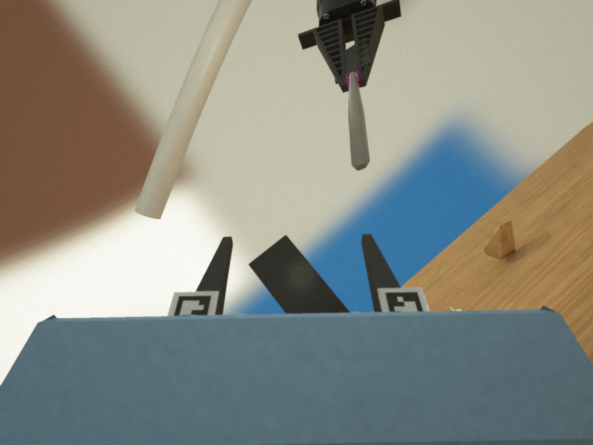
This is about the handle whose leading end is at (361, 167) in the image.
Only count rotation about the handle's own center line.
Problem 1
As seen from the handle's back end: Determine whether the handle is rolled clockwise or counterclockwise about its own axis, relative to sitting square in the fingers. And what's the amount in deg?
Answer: 15° clockwise
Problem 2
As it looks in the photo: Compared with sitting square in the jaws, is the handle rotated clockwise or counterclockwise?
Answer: Counterclockwise
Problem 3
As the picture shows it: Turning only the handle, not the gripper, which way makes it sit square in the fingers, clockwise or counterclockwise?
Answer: Clockwise
